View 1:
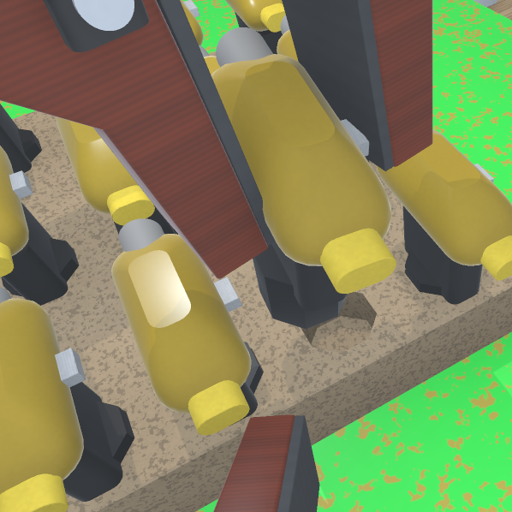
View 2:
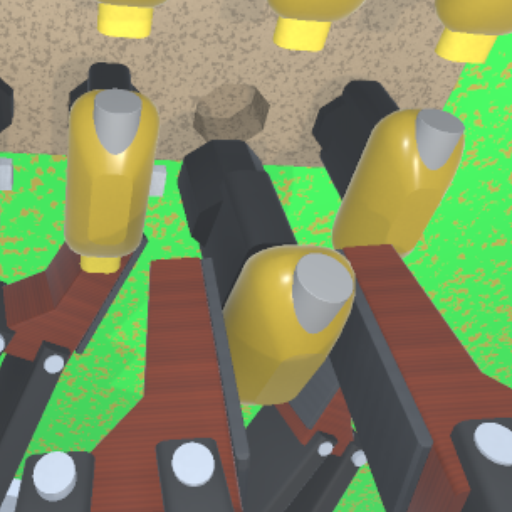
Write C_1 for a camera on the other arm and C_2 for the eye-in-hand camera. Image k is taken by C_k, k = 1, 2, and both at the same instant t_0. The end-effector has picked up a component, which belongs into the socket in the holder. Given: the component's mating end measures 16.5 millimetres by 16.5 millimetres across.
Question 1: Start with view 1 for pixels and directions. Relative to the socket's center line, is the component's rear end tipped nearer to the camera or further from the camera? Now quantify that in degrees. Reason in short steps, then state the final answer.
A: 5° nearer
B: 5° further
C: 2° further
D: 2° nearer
If it were straight, the component would be seen about 38° from end-on
It's seen about 33° from end-on
Its rear end leans 38 - 33 = 5° nearer to the camera, so its tip points further from the camera
=> A
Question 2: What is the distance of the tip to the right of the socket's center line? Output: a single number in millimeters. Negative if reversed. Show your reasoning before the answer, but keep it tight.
Tip at (305, 292), socket at (338, 319)
Gap along the axis ≈ 17.1 mm
Pushed straight in, it lands at (319, 336)
Its miss has a component of 22.8 px to the left
Scale that way ≈ 4.33 px/mm
Offset = 22.8 / 4.33 = 5.3 mm
=> -5.3
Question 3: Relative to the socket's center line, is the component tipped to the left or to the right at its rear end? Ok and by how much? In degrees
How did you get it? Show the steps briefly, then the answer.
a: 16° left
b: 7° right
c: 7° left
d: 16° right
Tip at (305, 292)
30 mm back along its center line: (296, 187)
If it were straight, that would be at (270, 179)
The difference has a component of 23.4 px to the right
At about 6.48 px/mm, that's 23.4 / 6.48 = 3.6 mm
Its rear end leans asin(3.6 / 30) = 7° that way, so its tip points to the left
=> b
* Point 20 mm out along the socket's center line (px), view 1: (324, 265)
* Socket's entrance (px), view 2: (231, 116)
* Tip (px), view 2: (217, 167)
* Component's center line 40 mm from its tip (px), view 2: (277, 346)
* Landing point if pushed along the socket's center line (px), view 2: (204, 121)
